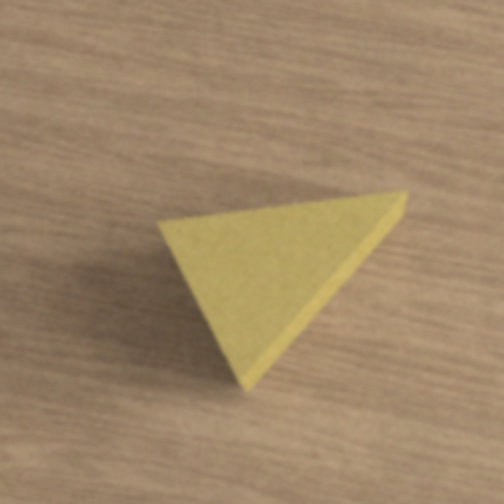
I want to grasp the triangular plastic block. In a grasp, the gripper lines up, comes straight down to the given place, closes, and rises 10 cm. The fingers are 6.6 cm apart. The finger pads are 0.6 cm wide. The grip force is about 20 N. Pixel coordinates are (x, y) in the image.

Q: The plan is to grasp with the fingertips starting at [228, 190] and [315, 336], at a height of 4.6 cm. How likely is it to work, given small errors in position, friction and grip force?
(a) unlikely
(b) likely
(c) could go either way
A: a
